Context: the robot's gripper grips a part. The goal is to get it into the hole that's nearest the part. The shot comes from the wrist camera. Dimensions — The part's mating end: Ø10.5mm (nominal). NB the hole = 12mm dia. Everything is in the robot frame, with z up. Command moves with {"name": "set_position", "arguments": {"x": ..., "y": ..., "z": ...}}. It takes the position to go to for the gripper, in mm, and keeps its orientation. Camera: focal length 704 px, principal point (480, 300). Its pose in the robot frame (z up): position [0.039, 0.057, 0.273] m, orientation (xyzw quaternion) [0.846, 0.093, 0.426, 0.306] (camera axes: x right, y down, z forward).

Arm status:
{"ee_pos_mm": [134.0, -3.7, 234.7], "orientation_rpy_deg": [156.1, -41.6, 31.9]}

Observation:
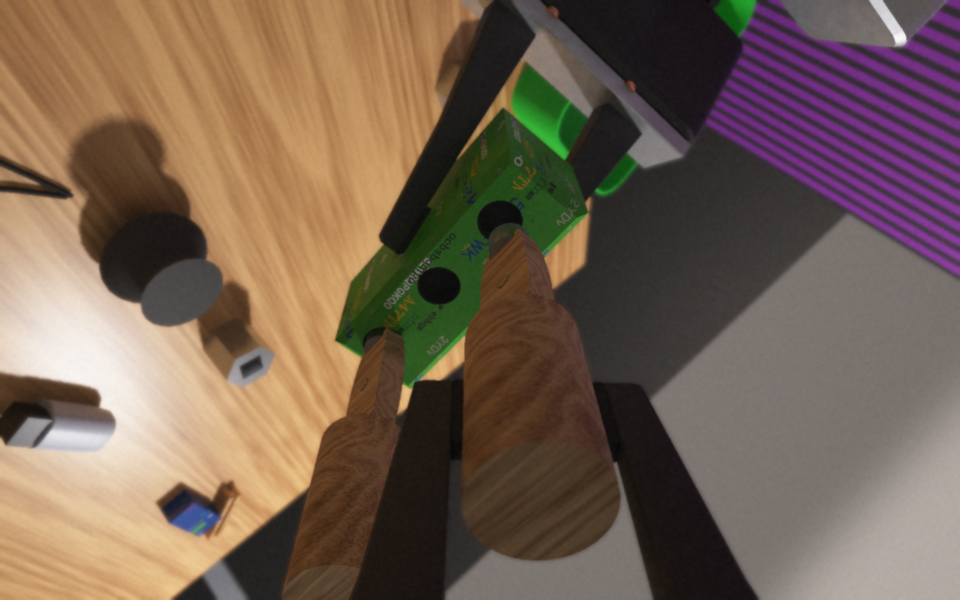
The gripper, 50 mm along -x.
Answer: {"name": "set_position", "arguments": {"x": 84.0, "y": -3.7, "z": 234.7}}
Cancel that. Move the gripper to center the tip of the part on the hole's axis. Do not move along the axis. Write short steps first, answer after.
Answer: Now at [134.0, -3.7, 234.7]
Move by [-1.2, -0.8, -1.2]
x: 134.0 - 1.2 = 132.8
y: -3.7 - 0.8 = -4.5
z: 234.7 - 1.2 = 233.5
Answer: {"name": "set_position", "arguments": {"x": 132.8, "y": -4.5, "z": 233.5}}
